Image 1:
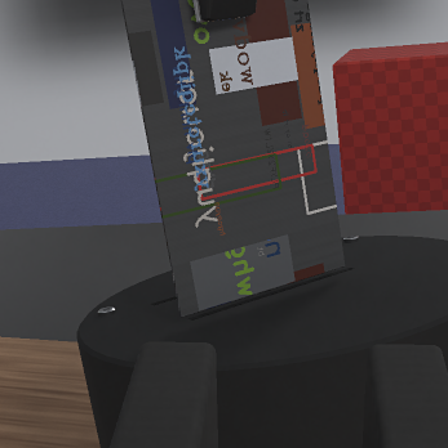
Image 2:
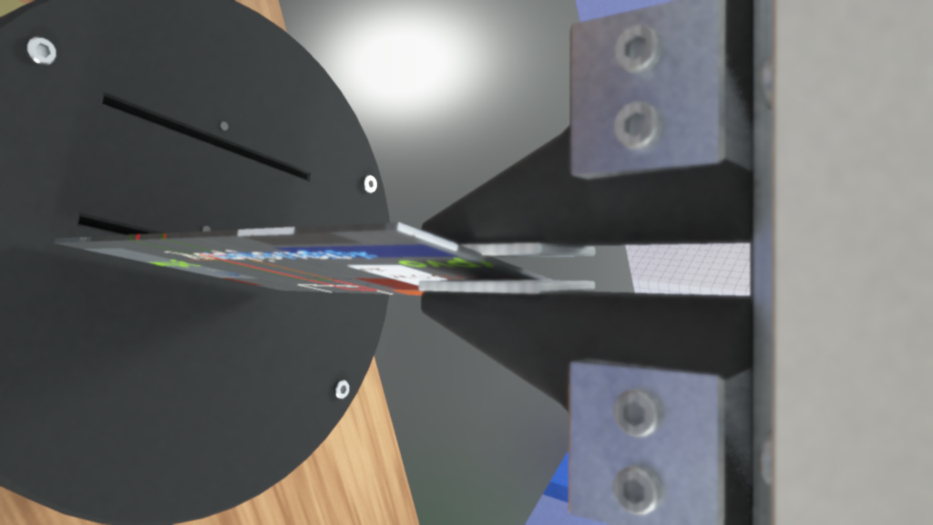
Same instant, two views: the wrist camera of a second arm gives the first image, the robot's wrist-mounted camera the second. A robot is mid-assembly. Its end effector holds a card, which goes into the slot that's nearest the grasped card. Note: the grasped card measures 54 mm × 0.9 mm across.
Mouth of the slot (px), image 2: (202, 248)
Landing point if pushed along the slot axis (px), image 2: (175, 268)
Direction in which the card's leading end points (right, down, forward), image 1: [0.14, 0.96, 0.24]

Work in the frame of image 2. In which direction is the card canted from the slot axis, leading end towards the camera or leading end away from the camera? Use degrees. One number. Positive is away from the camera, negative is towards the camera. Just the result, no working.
0

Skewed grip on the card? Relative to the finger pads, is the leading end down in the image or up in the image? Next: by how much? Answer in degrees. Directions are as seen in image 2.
0 deg

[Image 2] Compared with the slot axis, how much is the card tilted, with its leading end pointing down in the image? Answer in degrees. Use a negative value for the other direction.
0
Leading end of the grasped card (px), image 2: (183, 268)

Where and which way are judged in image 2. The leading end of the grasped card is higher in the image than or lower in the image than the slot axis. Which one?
Lower

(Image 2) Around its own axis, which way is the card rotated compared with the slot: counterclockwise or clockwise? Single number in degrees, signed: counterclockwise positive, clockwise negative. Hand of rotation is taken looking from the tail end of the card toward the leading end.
-1

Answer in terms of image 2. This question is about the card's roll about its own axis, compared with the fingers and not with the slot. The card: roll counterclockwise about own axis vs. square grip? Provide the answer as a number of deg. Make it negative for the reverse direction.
-11
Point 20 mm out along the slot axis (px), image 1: (264, 225)
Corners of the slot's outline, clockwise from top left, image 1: (191, 317), (347, 268), (350, 269), (194, 318)
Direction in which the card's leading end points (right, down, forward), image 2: [-0.81, 0.00, 0.58]
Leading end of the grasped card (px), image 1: (267, 290)
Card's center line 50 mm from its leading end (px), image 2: (345, 269)
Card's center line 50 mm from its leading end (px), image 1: (238, 113)
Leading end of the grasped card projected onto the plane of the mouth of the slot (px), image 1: (268, 300)
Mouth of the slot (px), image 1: (275, 292)
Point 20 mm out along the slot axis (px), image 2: (257, 246)
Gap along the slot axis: 3.1 mm

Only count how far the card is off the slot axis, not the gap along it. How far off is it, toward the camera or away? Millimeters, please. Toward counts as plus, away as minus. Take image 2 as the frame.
+6.7 mm

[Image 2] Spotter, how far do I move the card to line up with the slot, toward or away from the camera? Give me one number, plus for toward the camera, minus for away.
-6.7 mm
